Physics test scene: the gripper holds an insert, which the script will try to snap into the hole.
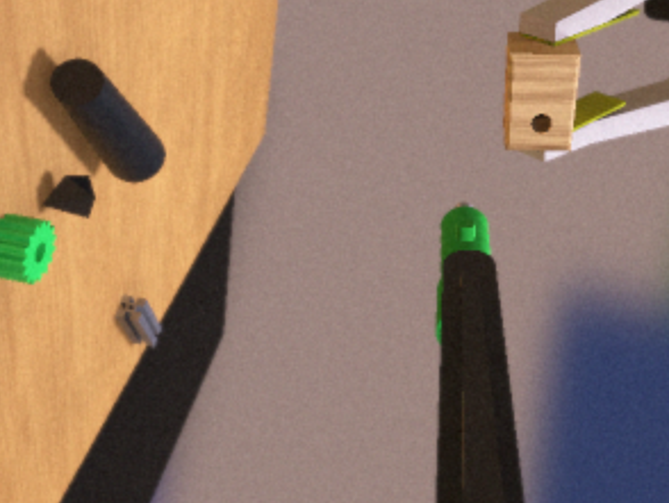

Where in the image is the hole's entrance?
(540, 123)

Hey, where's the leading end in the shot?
(463, 208)

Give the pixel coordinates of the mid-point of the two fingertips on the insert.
(467, 296)

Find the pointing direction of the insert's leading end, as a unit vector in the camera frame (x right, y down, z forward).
[0.00, -0.54, 0.84]

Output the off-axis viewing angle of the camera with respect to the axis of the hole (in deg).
25.5

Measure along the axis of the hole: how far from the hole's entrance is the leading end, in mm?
8.8 mm

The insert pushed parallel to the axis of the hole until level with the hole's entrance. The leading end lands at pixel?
(464, 189)

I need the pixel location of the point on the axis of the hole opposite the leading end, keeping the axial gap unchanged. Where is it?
(543, 141)

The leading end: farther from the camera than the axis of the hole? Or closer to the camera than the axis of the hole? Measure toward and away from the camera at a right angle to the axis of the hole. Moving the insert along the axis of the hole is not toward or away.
farther

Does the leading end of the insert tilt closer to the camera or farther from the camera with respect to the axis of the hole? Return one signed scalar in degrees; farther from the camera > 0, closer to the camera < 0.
0.9

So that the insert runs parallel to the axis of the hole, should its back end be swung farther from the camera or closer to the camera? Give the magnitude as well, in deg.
0.9 degrees farther
